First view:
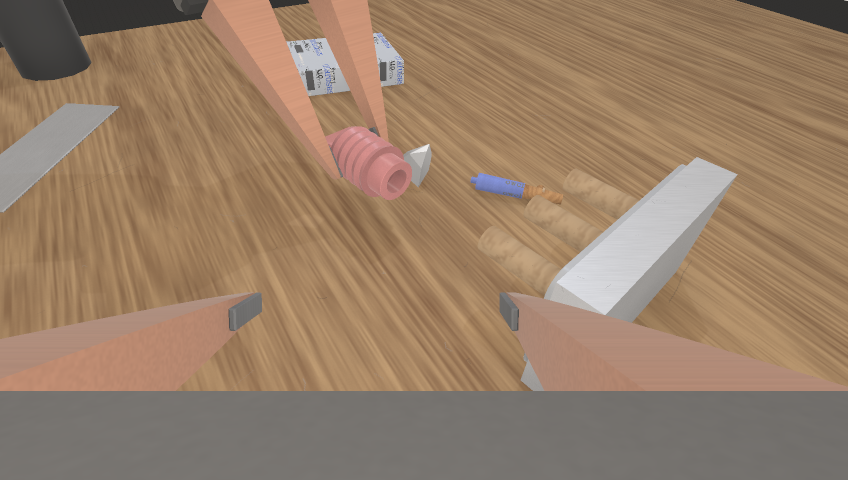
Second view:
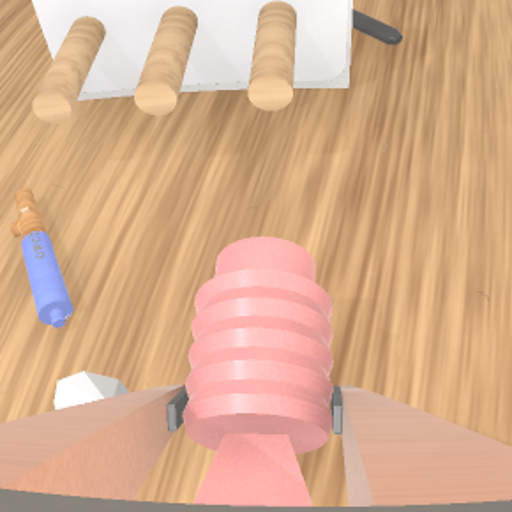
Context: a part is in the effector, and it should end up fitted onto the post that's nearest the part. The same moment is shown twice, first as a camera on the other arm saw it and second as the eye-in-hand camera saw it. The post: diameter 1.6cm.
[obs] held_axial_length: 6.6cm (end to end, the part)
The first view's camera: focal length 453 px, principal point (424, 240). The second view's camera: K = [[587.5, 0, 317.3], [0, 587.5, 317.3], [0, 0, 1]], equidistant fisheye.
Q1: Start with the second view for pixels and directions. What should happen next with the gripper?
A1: Shift the part 2.5 mm left and 0.8 mm towards the camera. Then push it straight on.
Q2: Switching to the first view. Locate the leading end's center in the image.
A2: (396, 181)
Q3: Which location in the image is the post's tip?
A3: (487, 238)
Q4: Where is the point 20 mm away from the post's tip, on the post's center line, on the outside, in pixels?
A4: (461, 220)
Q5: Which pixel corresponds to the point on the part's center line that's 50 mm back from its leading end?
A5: (349, 148)
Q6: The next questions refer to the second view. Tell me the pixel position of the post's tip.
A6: (270, 93)
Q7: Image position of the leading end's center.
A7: (265, 266)
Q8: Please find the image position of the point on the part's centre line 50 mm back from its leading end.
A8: (257, 441)
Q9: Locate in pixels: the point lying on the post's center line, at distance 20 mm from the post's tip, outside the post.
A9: (267, 131)
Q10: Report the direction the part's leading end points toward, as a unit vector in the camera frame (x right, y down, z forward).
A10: [0.00, -0.87, 0.49]
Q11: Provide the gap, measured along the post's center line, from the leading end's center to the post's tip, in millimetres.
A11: 73.6 mm
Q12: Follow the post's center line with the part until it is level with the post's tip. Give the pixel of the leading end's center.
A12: (277, 96)
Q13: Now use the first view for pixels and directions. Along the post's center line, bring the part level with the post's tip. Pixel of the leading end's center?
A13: (484, 241)
